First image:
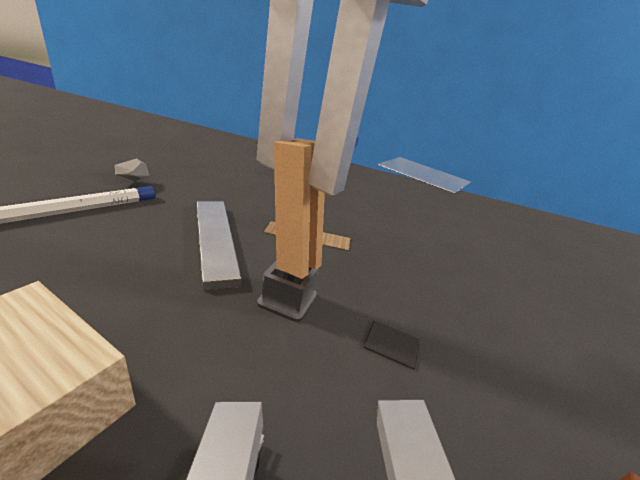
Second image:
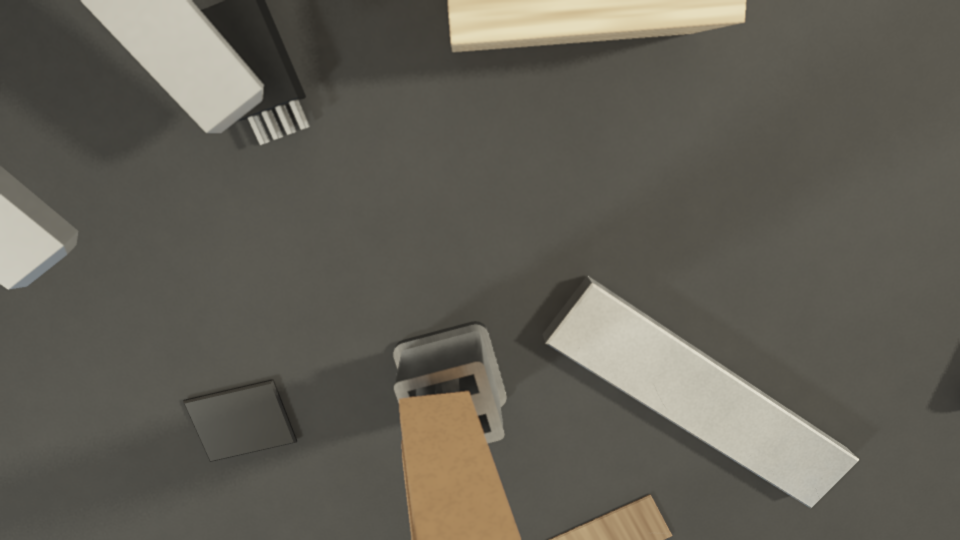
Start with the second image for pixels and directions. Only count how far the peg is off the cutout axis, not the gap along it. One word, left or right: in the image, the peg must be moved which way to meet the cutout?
right
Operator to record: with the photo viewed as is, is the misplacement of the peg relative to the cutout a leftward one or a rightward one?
Leftward
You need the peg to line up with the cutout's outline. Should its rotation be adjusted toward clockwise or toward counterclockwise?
It should be adjusted toward counterclockwise.
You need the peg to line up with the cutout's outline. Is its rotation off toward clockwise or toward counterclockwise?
It's off toward clockwise.
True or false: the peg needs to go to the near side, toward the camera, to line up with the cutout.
True
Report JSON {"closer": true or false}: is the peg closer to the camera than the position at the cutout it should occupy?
{"closer": false}
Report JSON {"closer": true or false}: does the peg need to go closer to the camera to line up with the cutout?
{"closer": true}
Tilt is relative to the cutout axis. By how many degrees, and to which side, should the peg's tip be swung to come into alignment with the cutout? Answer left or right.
9 degrees, right
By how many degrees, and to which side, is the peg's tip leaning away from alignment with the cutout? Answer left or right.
9 degrees, left
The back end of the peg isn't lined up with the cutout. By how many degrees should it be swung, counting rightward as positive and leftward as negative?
-9°
